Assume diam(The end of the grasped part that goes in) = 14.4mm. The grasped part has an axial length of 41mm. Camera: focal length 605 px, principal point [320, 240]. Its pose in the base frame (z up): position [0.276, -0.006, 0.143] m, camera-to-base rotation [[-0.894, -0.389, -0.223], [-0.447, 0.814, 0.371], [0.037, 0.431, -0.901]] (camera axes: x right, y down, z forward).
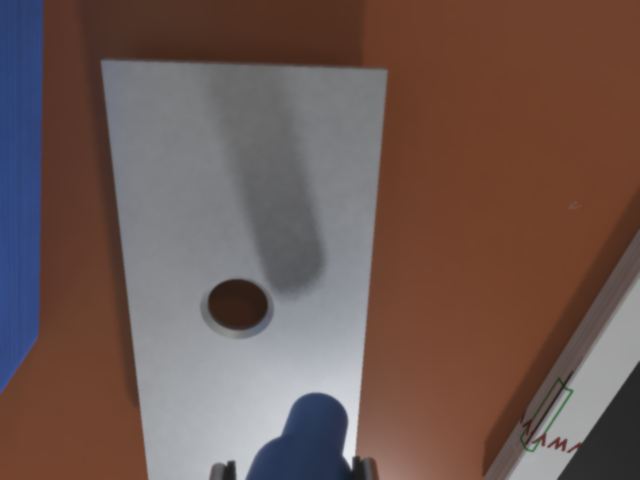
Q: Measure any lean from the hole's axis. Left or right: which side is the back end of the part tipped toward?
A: Left

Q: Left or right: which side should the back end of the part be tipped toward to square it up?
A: Right

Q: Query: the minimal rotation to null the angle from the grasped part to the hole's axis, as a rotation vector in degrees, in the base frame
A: [-6, -14, 0]

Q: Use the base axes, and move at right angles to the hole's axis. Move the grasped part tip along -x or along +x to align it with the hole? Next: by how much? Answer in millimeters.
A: +x, 28 mm

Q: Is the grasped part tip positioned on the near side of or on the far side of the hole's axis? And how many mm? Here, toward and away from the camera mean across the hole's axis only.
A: Far side, 21 mm

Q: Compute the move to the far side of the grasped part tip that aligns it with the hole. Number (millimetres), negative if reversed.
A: -21

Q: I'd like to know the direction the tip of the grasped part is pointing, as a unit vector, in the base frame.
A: [-0.25, 0.10, -0.96]

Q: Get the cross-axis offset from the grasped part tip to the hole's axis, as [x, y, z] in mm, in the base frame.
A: [27.7, -11.1, 0.0]

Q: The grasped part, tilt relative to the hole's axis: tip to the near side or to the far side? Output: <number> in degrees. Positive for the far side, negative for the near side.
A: 11

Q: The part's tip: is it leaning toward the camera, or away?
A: away
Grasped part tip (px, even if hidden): [319, 417]
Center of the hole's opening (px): [237, 308]
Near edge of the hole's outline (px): [237, 281]
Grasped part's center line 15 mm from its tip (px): [309, 452]
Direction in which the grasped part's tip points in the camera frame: [0.14, -0.24, 0.96]
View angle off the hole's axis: 32°
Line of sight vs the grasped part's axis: 31°
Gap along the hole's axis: 14 mm
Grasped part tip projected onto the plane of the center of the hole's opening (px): [317, 379]
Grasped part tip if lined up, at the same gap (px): [231, 342]
